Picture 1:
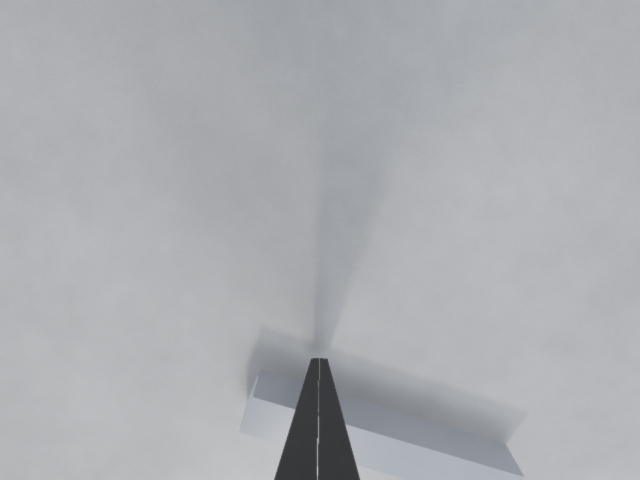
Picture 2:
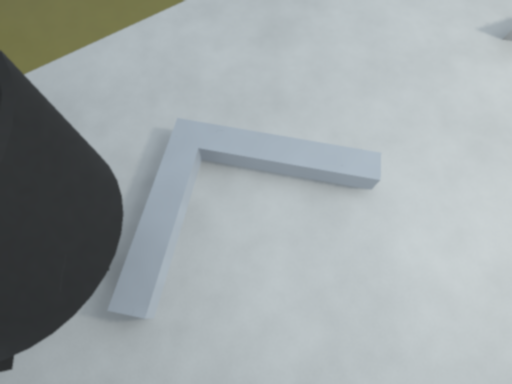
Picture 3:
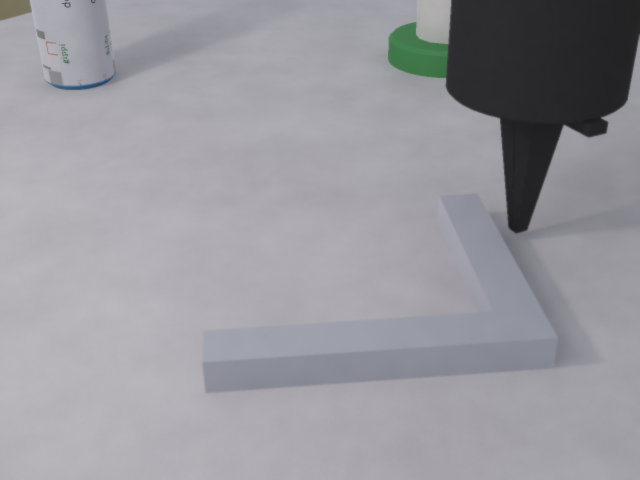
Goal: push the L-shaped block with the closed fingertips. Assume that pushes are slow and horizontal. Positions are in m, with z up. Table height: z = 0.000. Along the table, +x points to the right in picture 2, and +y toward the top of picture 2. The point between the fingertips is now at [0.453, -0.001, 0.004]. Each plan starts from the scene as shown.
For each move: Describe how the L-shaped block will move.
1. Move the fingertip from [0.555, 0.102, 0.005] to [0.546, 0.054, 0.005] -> It slides, and turns clockwise by about 15° (seen from above).
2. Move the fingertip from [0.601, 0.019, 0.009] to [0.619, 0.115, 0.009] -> It slides, and turns counterclockwise by about 30° (seen from above).
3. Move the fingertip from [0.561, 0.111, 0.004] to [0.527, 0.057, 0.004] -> It slides along with almost no turn.
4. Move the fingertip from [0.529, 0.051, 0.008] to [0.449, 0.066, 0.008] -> It slides along with almost no turn.
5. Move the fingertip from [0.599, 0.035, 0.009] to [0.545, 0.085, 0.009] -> It slides, and turns counterclockwise by about 20° (seen from above).
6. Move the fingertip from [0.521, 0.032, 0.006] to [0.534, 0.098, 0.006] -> It slides along with almost no turn.
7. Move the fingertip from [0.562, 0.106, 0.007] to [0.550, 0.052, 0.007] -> It slides, and turns clockwise by about 15° (seen from above).
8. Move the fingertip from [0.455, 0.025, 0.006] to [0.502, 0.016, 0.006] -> It slides, and turns counterclockwise by about 15° (seen from above).
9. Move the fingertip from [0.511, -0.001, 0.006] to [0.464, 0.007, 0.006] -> It slides, and turns clockwise by about 20° (seen from above).
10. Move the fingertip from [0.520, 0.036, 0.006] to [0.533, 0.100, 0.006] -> It slides along with almost no turn.
